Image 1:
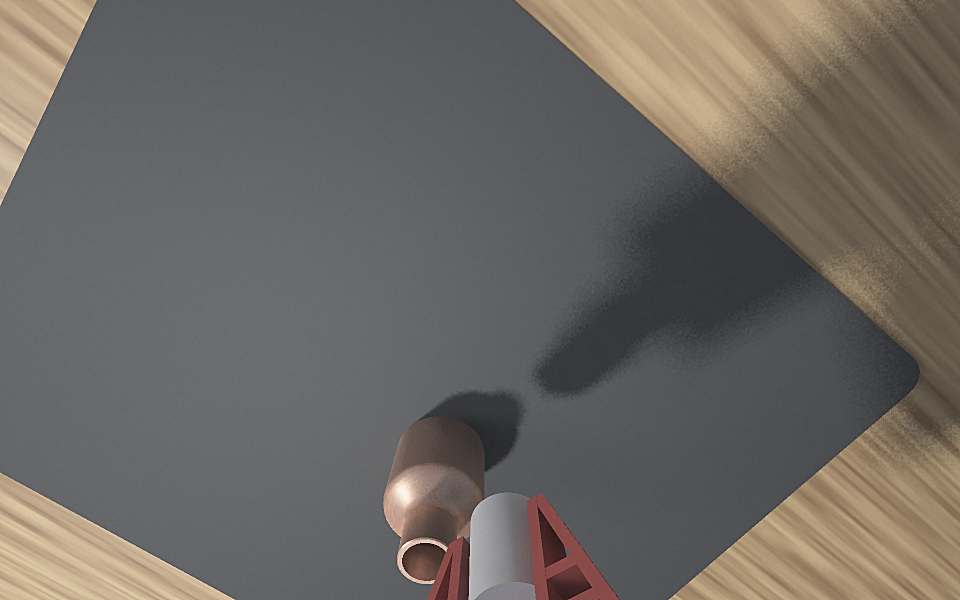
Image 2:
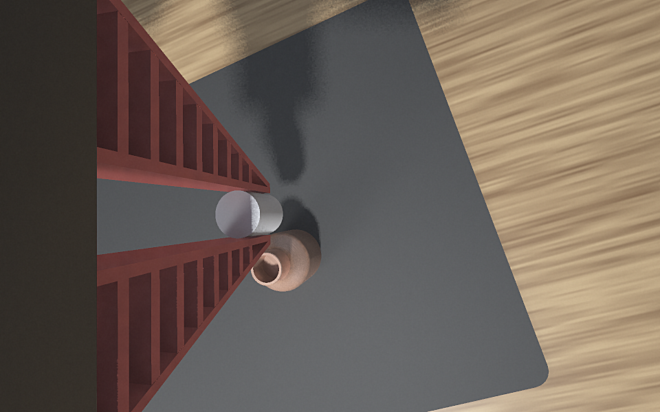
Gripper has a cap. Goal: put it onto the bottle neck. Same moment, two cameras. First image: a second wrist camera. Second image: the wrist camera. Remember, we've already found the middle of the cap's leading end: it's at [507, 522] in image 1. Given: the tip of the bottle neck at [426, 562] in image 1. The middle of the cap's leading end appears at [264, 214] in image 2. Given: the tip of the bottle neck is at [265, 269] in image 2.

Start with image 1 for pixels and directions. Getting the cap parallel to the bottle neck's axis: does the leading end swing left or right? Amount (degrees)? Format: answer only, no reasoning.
0°
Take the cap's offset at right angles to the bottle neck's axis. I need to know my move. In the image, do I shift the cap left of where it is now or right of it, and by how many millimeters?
Left of it, 21.8 mm
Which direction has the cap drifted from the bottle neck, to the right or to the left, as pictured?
It has drifted to the right.
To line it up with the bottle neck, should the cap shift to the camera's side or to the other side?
the other side
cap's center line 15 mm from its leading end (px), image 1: [510, 567]
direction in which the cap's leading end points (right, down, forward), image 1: [0.00, -0.30, 0.96]
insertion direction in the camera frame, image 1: [0.01, -0.30, 0.95]
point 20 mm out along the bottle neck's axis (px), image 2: [248, 276]
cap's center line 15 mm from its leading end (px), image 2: [251, 214]
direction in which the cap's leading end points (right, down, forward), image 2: [0.20, 0.02, 0.98]
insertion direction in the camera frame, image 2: [0.20, 0.01, 0.98]
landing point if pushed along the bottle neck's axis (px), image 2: [265, 214]
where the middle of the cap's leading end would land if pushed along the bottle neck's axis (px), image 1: [506, 518]
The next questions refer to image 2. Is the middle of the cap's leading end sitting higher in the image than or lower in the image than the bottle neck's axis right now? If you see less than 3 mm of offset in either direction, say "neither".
higher
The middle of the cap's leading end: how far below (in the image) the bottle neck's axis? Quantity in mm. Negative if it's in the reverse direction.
-26.5
